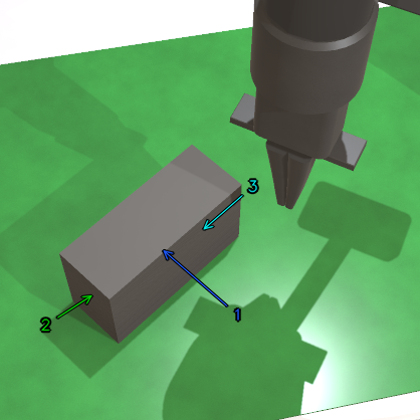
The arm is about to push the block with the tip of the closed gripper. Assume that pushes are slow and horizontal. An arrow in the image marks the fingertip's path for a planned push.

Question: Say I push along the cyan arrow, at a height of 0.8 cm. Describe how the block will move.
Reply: It slides along with almost no turn.
